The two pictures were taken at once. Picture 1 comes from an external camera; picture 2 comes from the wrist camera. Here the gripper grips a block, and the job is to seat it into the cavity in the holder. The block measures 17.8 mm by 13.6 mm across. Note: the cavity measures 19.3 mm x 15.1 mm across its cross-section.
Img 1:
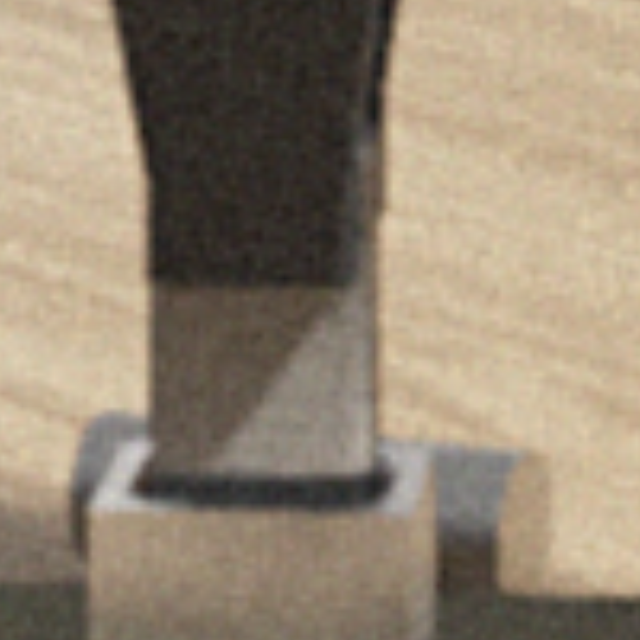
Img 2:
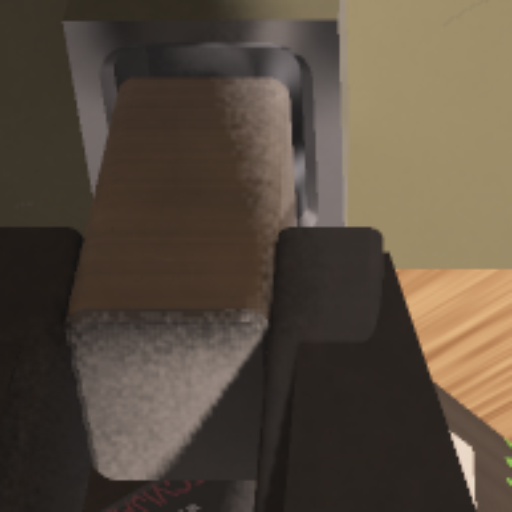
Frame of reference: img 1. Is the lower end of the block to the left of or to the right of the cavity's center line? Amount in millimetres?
0.1 mm right
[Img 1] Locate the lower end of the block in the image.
(266, 456)
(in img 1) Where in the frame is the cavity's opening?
(265, 477)
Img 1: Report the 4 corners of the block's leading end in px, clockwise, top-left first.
(173, 435), (376, 439), (361, 478), (154, 474)
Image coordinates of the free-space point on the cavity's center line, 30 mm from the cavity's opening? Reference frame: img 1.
(262, 113)
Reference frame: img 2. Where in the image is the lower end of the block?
(211, 159)
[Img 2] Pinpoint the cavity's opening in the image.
(213, 147)
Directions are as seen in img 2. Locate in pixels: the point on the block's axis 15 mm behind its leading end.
(193, 287)
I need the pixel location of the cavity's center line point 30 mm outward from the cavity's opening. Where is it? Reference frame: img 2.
(174, 424)
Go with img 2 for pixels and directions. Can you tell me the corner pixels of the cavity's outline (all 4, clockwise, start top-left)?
(108, 53), (299, 53), (308, 232), (135, 232)
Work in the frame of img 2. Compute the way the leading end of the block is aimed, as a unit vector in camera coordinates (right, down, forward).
[0.00, -0.65, 0.76]
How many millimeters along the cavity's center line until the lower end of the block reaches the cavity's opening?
1.7 mm
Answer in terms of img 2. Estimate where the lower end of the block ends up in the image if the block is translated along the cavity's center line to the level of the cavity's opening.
(213, 146)
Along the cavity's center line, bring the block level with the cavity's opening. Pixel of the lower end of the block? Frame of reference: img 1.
(266, 477)
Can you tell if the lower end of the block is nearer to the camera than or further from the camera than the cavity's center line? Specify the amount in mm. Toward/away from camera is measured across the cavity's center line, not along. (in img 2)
0.1 mm nearer
